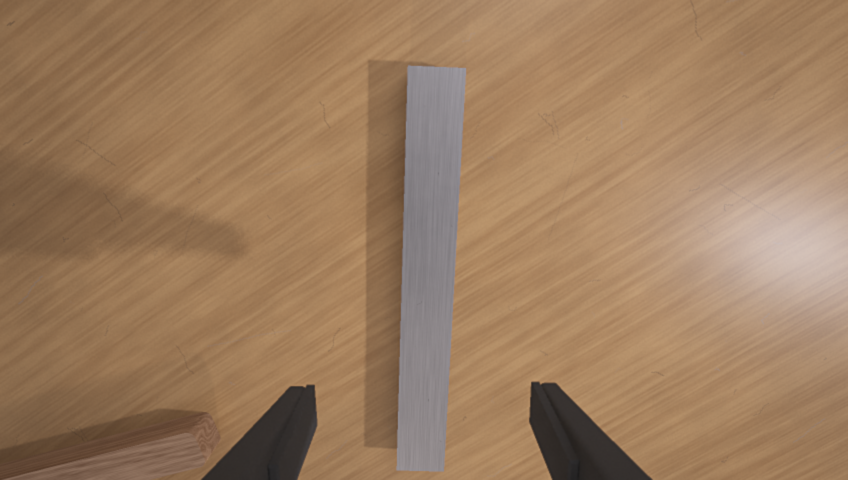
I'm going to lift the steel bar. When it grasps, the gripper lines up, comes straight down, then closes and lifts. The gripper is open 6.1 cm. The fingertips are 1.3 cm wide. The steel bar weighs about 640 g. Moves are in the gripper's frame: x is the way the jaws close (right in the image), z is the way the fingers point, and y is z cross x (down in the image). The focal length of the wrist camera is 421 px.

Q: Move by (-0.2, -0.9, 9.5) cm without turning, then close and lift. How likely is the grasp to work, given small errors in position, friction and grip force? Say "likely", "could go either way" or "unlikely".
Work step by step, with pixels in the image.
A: Open fingertips: (356, 276) and (477, 275)
Their height above the table: 0.6 cm
Way in: clear.
The fingers overlap it by 1.0 cm from their tips.
Width at the pads: 2.5 cm
Once gripped, the pads press on it head-on.
Weight: about 640 g
Center of mass: (427, 284), 0.4 cm horizontally from the middle of where it's gripped
The pads can hold that.
Answer: likely

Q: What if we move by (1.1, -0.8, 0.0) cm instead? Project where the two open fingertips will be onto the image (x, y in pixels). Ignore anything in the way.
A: (353, 379) and (568, 376)

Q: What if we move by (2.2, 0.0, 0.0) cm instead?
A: (392, 403) and (605, 400)

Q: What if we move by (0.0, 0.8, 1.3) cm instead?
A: (328, 402) and (518, 399)

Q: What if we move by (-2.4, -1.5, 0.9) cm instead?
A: (241, 343) and (444, 340)

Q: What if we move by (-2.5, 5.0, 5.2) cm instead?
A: (295, 436) and (437, 434)

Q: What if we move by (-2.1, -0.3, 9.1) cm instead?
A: (318, 291) and (441, 289)

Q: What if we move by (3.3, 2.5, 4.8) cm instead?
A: (428, 387) and (576, 385)

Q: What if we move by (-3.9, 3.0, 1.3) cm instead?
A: (213, 464) and (397, 461)
